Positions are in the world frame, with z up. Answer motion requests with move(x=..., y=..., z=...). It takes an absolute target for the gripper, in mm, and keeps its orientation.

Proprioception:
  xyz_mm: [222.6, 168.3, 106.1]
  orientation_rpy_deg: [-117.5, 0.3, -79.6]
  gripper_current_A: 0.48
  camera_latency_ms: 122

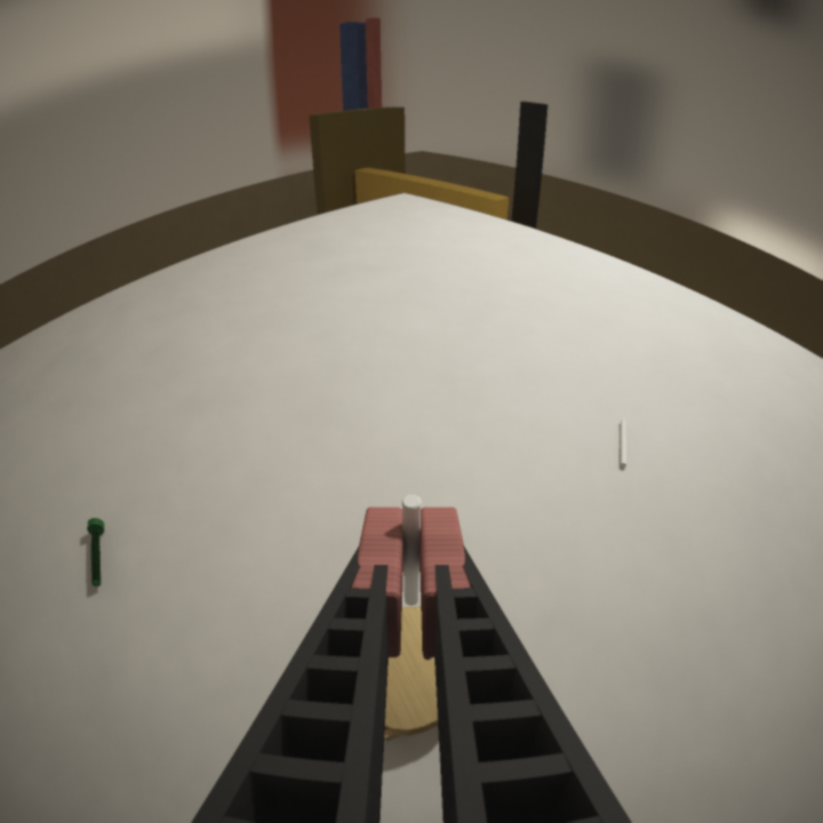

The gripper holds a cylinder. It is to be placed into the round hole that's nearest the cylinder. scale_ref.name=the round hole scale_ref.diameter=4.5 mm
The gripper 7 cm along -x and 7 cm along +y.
move(x=152.6, y=238.3, z=106.1)
